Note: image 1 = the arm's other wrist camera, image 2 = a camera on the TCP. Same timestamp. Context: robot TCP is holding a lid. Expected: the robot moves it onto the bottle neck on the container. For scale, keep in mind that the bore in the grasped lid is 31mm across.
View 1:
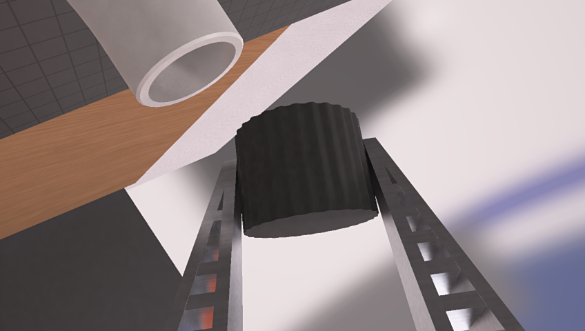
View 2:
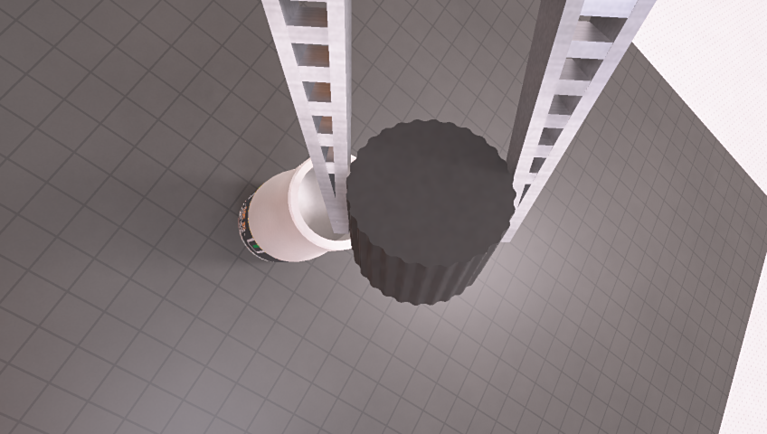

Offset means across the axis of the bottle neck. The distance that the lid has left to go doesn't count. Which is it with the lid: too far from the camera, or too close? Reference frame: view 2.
Too far from the camera, 9.5 mm.
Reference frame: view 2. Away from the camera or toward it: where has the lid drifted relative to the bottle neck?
Away from it
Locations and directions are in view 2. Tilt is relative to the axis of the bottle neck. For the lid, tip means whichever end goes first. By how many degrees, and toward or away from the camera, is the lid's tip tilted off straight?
17.7 degrees, away from the camera.
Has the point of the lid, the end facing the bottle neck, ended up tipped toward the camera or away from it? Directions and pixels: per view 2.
Away from it
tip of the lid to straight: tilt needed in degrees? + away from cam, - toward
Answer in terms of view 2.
-17.7°
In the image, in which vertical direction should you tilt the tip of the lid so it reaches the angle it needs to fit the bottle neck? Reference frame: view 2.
Up
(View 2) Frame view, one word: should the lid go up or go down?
up
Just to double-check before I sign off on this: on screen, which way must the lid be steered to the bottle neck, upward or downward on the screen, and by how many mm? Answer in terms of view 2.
Upward, 15.6 mm
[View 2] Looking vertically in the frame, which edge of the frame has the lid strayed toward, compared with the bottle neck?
The bottom edge
